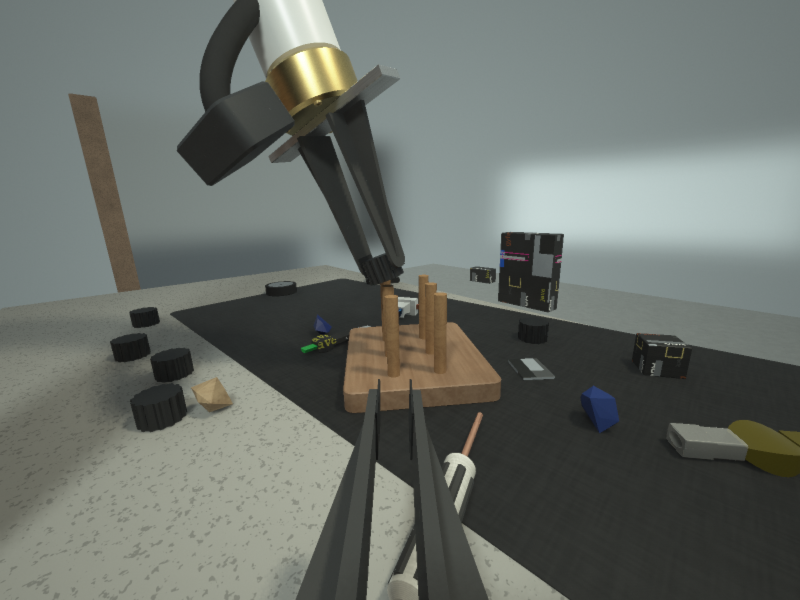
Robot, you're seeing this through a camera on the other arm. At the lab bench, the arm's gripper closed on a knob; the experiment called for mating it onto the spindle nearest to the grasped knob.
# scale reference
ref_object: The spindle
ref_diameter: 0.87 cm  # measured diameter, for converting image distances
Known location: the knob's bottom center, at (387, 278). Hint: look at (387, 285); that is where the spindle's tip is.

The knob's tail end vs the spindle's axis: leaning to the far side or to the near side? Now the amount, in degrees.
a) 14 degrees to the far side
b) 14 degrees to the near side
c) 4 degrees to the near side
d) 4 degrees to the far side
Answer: d

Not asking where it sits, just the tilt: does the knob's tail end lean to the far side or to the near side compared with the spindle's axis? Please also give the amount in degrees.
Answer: 4 degrees to the far side

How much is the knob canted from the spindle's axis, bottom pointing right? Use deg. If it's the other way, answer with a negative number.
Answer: 19

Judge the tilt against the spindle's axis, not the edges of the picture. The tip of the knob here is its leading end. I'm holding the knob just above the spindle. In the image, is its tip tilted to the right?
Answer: Yes

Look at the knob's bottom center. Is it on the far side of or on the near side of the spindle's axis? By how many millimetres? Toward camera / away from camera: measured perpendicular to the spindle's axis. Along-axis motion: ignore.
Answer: Can't tell exactly from this view: probably between 2.0 mm to the near side and 12.0 mm to the far side. A closer look or another angle would help.

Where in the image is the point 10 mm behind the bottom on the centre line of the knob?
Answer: (382, 266)

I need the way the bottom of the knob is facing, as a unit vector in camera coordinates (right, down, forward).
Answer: [0.36, 0.91, 0.19]

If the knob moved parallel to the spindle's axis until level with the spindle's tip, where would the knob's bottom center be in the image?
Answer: (387, 284)

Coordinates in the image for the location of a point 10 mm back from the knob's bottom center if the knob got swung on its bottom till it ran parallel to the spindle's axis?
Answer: (386, 265)
